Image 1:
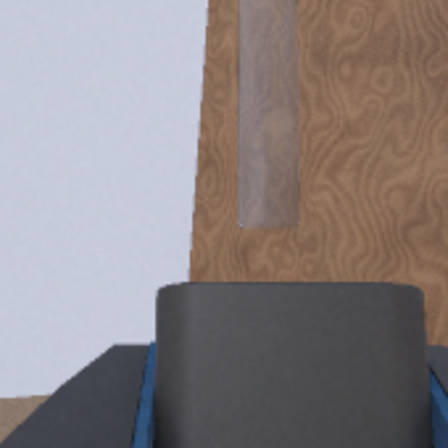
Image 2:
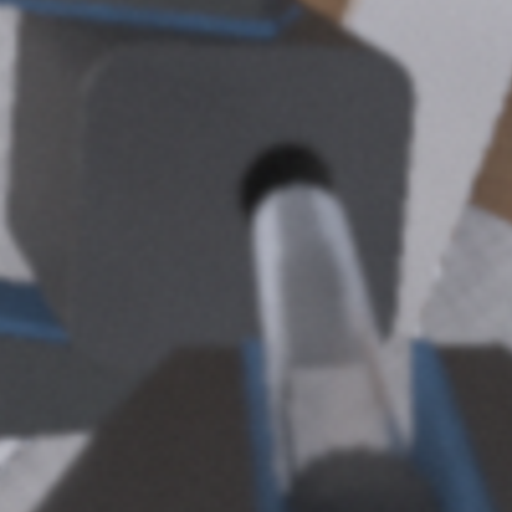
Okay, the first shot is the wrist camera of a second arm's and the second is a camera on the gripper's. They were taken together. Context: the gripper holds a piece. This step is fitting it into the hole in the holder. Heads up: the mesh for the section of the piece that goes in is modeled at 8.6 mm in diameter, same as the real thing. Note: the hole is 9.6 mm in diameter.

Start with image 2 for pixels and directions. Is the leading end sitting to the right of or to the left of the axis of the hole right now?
left

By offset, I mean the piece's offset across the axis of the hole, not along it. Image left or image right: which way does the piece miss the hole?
Image left

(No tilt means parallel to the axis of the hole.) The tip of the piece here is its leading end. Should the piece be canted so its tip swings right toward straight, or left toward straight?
Left

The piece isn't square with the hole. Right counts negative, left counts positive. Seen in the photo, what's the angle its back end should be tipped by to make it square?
-15°

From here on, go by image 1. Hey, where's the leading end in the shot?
(268, 227)

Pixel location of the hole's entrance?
(267, 313)

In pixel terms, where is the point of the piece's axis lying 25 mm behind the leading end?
(268, 52)

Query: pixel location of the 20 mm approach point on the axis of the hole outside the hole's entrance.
(265, 176)

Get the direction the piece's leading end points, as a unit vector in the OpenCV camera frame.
[0.00, 1.00, -0.09]

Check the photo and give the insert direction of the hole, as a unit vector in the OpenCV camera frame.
[-0.01, 0.94, -0.34]

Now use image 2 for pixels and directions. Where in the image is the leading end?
(300, 229)

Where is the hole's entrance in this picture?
(288, 192)

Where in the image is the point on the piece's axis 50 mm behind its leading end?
(339, 432)

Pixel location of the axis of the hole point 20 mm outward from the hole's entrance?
(354, 253)

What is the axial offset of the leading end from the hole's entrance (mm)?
11.6 mm

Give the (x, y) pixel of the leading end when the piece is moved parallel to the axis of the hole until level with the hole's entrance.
(264, 195)

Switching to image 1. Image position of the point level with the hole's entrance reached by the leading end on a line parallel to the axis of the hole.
(270, 310)
